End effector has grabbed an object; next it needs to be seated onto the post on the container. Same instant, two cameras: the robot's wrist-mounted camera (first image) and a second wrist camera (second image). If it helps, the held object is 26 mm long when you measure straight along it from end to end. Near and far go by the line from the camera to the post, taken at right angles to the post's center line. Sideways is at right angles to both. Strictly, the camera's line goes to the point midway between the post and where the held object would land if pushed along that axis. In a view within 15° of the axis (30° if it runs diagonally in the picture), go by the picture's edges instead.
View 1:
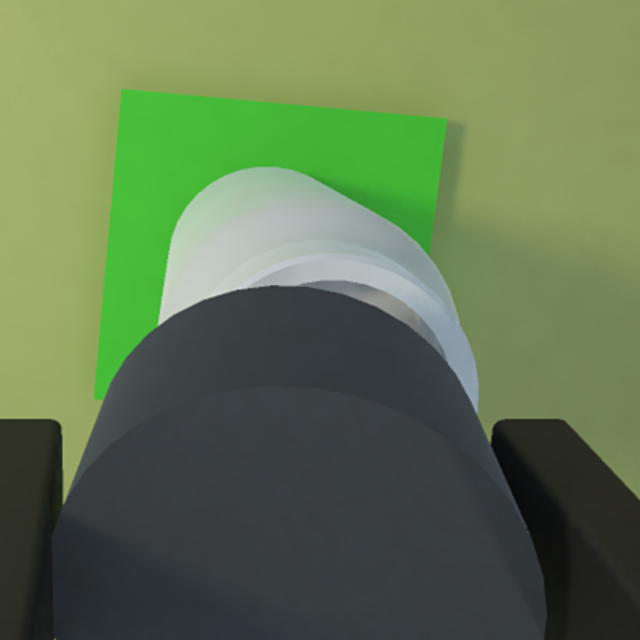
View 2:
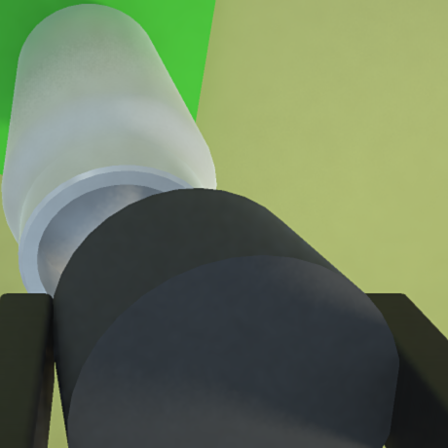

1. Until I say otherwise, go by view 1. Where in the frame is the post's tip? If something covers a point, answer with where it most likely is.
(331, 398)
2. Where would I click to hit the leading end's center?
(283, 465)
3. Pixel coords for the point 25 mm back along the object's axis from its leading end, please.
(285, 601)
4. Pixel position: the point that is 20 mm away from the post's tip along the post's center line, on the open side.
(355, 448)
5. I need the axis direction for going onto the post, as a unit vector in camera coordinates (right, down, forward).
[0.07, -0.11, 0.99]
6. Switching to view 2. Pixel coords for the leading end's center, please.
(184, 315)
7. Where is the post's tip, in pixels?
(121, 259)
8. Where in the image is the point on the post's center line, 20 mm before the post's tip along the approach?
(133, 325)
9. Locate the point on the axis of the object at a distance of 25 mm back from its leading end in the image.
(236, 408)
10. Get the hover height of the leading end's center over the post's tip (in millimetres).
20.4 mm
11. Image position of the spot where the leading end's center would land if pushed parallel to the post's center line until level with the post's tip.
(165, 248)
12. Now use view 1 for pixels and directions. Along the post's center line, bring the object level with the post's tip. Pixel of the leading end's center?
(269, 411)
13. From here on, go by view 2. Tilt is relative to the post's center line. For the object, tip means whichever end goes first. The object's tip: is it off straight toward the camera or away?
Away, by 7.8°.
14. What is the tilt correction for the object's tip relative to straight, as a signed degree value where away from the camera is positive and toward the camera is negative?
-7.8°
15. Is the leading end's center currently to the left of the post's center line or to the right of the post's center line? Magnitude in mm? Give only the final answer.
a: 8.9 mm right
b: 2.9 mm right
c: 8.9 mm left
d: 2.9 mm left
a
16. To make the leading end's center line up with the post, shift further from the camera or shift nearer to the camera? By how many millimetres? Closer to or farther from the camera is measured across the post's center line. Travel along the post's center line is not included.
Further, 0.1 mm
